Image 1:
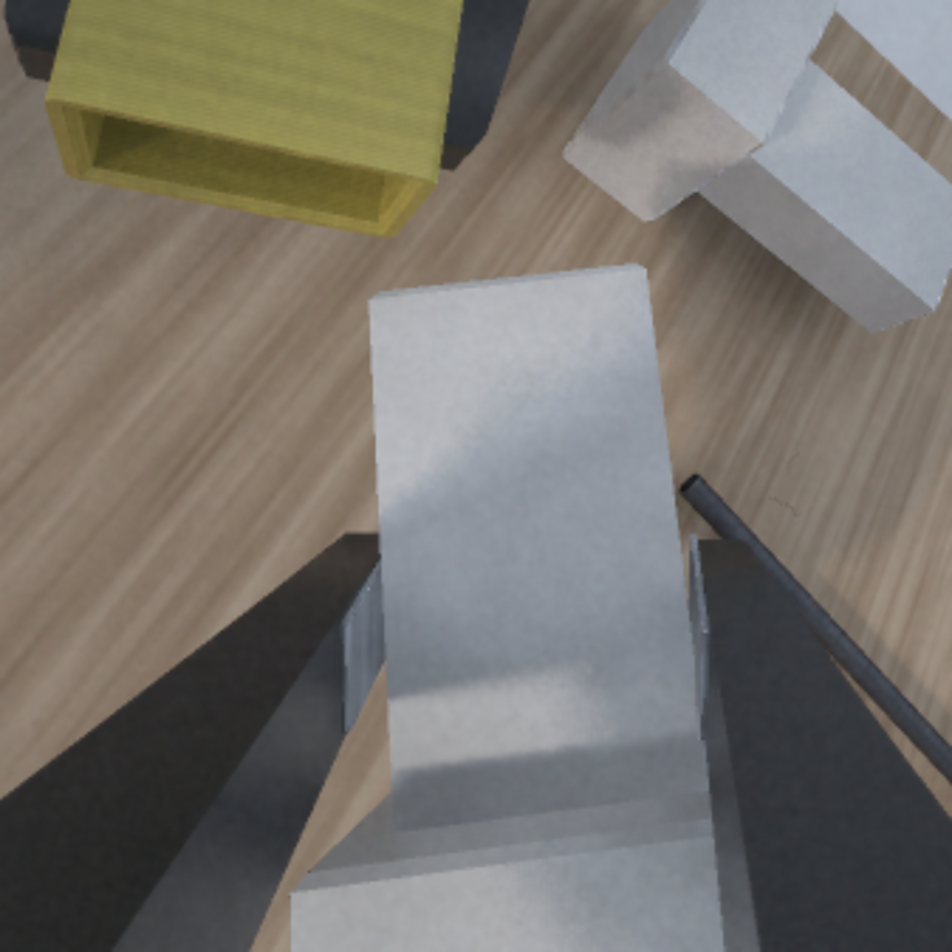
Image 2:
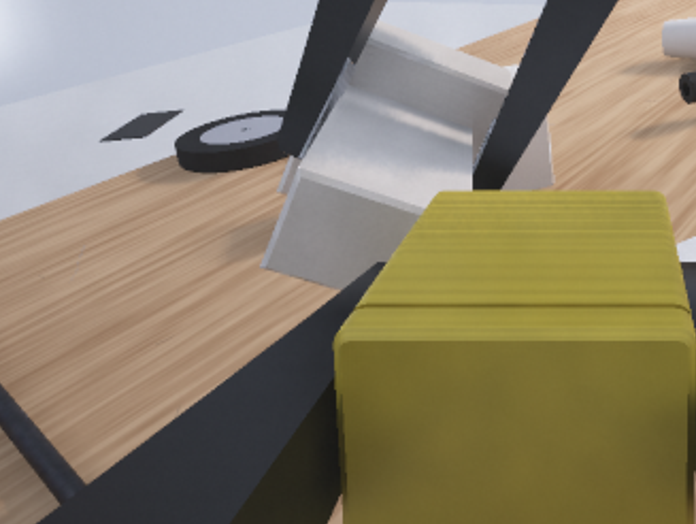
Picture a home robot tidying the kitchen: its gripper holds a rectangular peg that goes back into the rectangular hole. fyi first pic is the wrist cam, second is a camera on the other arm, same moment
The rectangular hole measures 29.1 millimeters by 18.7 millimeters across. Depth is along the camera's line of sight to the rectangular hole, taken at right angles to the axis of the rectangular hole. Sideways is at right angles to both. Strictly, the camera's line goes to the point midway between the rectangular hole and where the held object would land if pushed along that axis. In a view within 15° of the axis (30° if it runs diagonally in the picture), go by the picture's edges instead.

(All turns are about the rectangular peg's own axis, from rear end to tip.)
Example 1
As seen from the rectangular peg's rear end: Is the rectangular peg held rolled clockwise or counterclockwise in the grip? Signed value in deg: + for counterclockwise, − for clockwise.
0
